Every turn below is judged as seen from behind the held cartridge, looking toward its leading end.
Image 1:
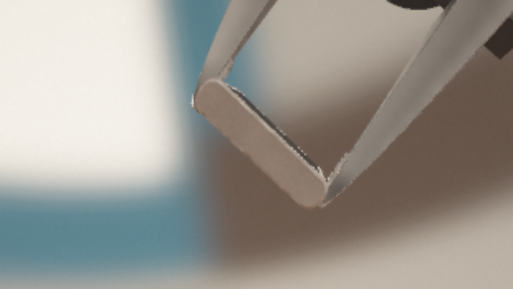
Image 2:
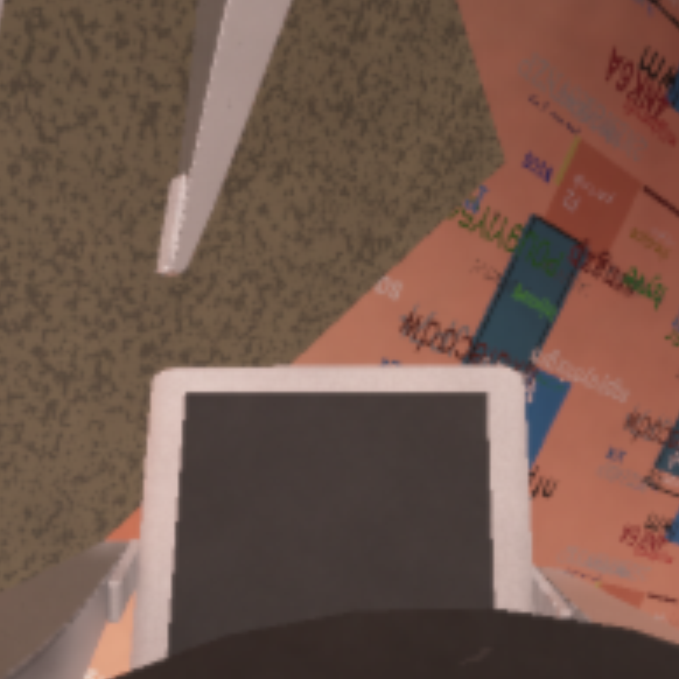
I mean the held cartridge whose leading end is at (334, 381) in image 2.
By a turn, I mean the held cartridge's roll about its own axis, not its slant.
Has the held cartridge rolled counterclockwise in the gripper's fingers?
yes
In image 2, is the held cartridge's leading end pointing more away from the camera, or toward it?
away
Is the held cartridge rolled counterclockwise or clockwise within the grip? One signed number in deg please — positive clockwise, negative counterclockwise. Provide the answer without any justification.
-5
